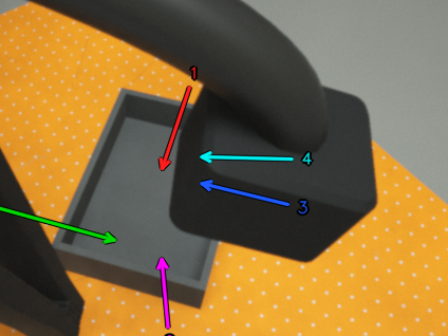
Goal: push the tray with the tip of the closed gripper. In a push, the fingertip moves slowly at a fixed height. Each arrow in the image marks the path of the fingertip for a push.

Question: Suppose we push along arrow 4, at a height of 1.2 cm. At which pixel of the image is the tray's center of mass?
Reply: [157, 194]

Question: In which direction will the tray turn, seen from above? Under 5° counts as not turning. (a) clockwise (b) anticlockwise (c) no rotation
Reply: b
